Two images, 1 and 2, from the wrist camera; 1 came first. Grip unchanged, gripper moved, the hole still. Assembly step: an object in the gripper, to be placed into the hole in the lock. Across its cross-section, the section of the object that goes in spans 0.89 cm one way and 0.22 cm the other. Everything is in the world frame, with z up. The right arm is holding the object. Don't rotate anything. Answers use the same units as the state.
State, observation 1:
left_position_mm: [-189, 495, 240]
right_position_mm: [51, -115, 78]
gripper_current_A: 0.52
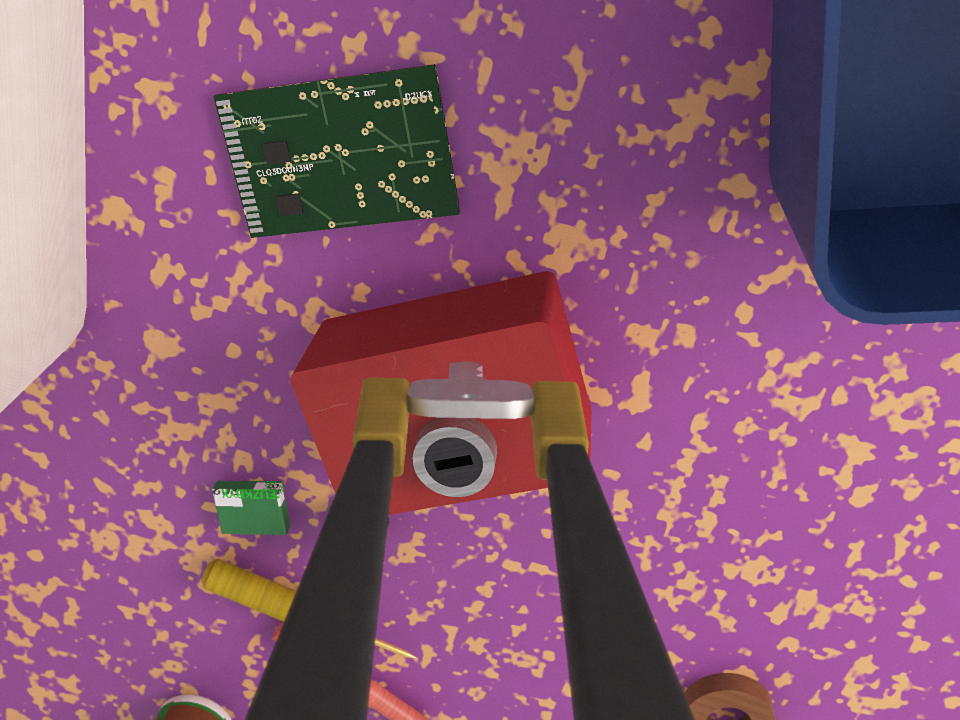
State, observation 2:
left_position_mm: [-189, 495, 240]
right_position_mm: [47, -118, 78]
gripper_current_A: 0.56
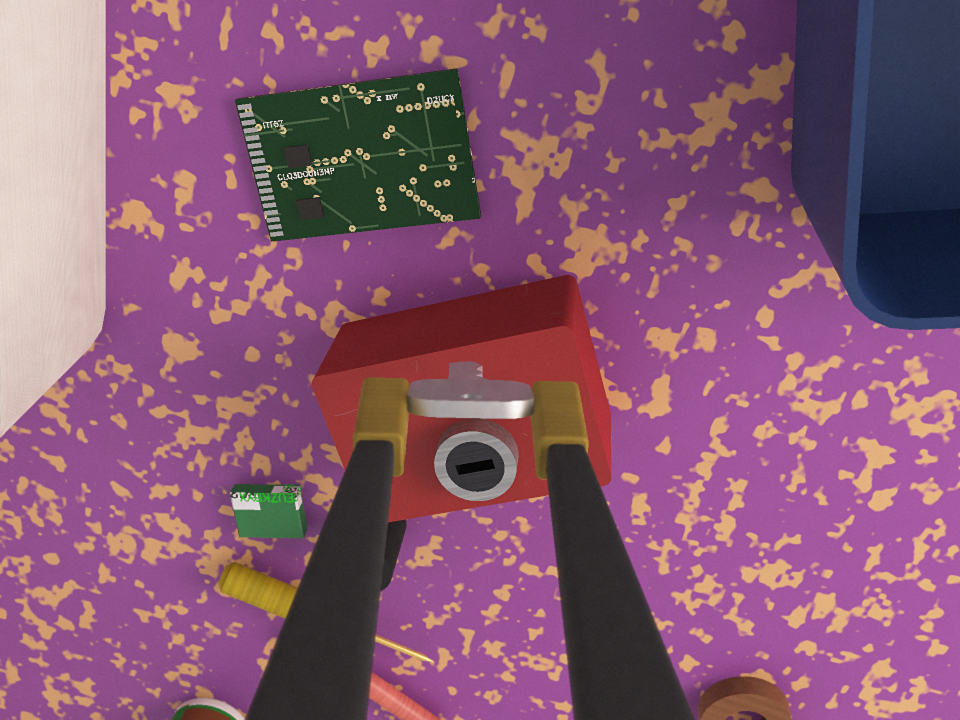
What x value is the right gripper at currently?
47
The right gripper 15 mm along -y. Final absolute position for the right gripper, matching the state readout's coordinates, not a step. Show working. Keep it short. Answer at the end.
Now at [47, -118, 78]
Move by [0, -15, 0]
x: 47 + 0 = 47
y: -118 - 15 = -133
z: 78 + 0 = 78
Answer: [47, -133, 78]
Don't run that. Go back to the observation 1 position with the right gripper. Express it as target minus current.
[4, 3, 0]
